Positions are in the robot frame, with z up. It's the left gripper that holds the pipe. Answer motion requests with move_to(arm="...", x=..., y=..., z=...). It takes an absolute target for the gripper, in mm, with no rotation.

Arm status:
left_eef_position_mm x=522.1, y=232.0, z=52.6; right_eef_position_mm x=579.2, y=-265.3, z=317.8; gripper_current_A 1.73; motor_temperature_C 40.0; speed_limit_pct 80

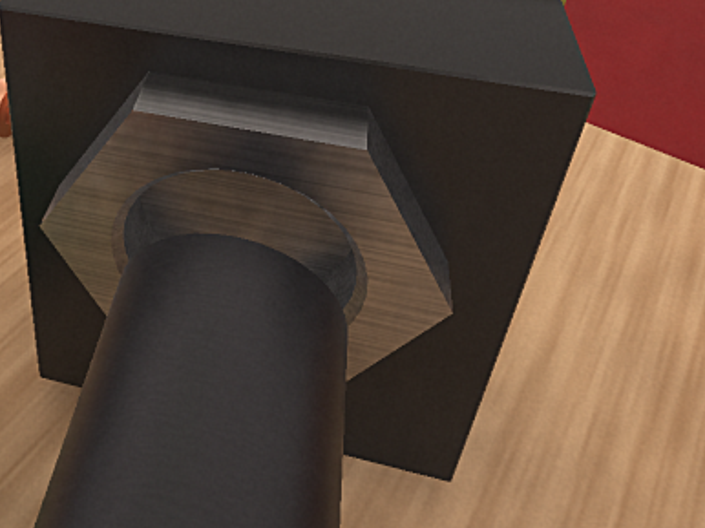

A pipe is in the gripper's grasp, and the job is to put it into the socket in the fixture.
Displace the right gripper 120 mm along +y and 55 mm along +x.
move_to(arm="right", x=634.2, y=-145.3, z=317.8)
